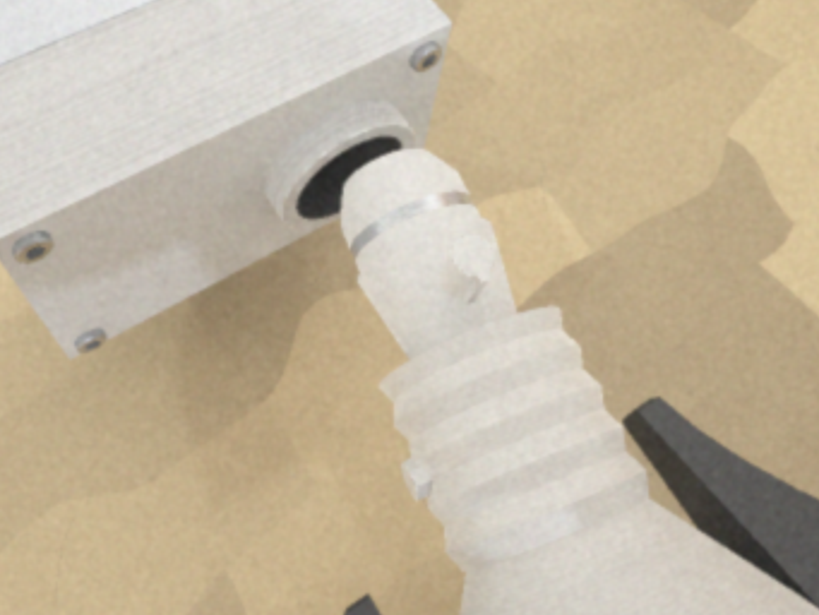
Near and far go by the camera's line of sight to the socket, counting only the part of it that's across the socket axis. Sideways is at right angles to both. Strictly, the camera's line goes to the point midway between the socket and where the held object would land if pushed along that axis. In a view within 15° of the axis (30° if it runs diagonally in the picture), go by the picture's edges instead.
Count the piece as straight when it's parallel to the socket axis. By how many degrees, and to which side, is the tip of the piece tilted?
11° to the right
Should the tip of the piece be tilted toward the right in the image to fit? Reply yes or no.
no
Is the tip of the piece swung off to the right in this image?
Yes.
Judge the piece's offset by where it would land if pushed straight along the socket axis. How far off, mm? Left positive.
-6.2 mm
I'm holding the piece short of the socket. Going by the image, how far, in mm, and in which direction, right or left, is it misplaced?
6.2 mm, right
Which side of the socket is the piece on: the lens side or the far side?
the lens side
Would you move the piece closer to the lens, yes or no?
No
